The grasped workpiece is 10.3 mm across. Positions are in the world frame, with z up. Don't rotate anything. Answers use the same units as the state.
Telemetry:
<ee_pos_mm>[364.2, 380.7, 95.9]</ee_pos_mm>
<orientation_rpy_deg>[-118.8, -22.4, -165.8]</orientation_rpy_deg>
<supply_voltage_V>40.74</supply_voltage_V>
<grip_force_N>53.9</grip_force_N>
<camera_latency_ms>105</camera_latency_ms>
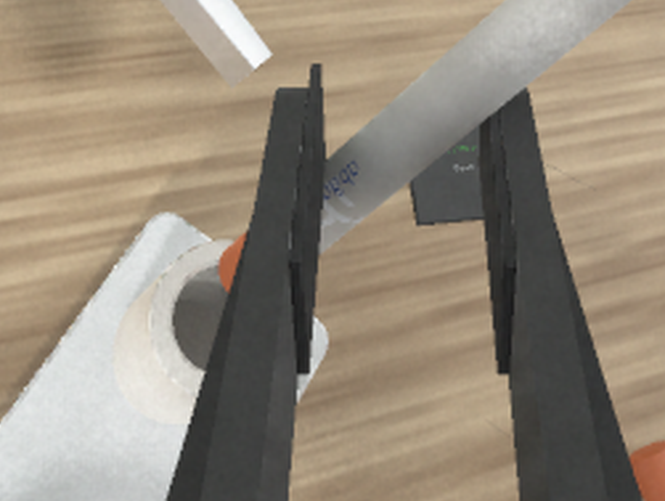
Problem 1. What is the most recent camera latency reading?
105 ms
